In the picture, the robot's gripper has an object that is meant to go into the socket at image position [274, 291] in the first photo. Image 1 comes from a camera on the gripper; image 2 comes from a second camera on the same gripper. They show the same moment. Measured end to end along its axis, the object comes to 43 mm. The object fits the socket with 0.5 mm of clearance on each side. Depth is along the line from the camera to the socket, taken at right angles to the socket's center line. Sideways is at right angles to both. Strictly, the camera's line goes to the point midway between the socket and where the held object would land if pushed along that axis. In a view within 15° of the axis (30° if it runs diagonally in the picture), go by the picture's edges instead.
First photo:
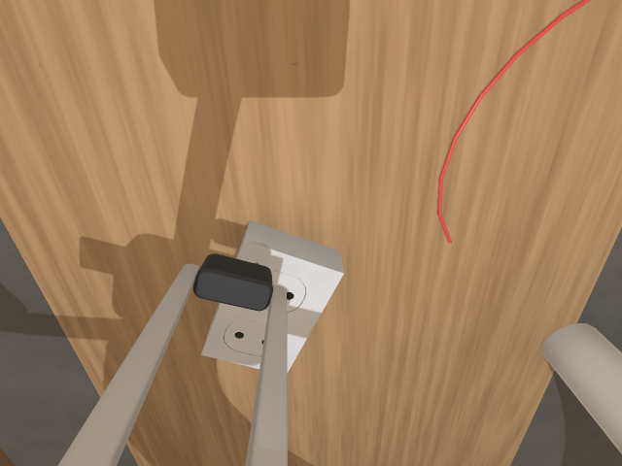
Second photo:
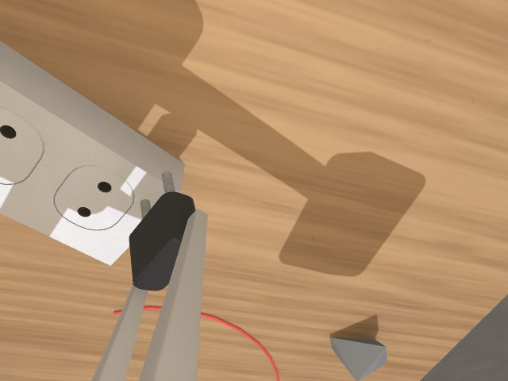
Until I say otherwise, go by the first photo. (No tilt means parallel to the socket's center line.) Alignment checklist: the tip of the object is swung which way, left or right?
left
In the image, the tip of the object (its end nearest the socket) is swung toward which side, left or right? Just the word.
left
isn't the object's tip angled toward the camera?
no
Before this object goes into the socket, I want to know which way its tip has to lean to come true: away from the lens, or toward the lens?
Toward the lens
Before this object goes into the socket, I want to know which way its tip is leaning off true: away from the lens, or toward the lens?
Away from the lens
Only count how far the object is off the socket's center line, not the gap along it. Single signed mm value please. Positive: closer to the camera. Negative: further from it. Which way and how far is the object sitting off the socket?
21.2
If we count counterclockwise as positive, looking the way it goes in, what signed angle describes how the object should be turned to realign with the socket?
-3.9°
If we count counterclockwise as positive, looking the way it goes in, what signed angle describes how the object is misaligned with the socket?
3.9°
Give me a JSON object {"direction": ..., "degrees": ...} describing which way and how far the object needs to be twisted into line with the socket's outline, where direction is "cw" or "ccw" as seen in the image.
{"direction": "cw", "degrees": 3.9}
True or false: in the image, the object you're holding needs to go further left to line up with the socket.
False
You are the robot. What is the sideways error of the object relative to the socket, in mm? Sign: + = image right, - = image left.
-23.2 mm
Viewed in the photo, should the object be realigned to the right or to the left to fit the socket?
Right
